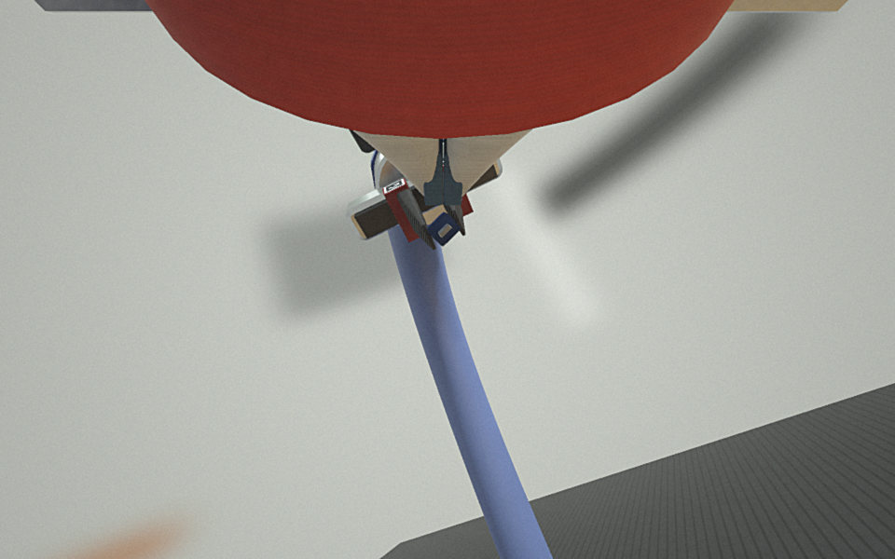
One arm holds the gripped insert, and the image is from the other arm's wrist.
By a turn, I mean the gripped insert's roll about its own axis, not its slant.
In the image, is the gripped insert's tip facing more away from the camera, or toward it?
Toward
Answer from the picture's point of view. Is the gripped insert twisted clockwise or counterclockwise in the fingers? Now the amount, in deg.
Counterclockwise, 19.2 degrees
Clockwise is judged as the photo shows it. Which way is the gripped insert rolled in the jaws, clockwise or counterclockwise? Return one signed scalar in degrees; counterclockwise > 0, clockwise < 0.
19.2
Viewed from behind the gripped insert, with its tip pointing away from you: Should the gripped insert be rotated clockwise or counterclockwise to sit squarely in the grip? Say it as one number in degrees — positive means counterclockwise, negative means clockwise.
19.2
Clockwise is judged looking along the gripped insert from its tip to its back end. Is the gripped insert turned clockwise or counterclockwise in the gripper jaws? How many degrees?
Counterclockwise, 19.2 degrees
